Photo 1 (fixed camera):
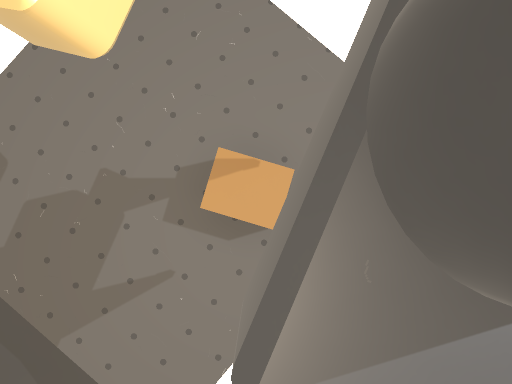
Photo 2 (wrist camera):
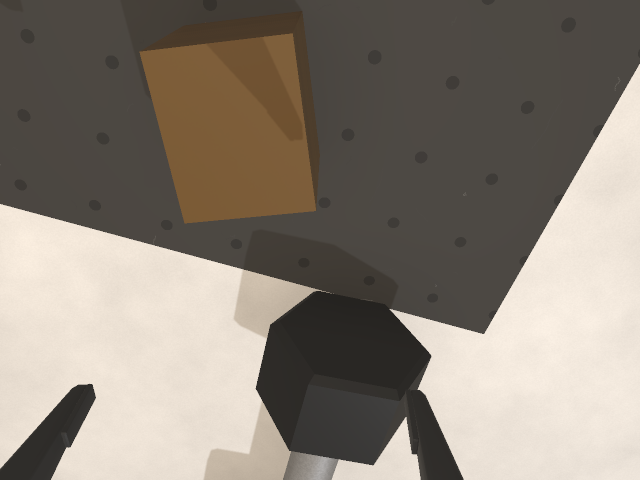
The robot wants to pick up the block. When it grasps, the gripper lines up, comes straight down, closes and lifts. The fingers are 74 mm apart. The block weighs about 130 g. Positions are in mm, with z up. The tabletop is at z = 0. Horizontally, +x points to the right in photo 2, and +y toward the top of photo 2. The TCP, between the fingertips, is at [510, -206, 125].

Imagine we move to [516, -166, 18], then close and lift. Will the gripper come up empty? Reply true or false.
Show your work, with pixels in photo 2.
Open fingertips: [199, 105] and [396, 106]
Their height above the table: 18 mm
Way in: a finger hits the block at [172, 142].
Answer: true

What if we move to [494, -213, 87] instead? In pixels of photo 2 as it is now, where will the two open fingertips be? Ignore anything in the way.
[94, 315] and [335, 318]

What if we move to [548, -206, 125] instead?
[252, 392] and [566, 398]
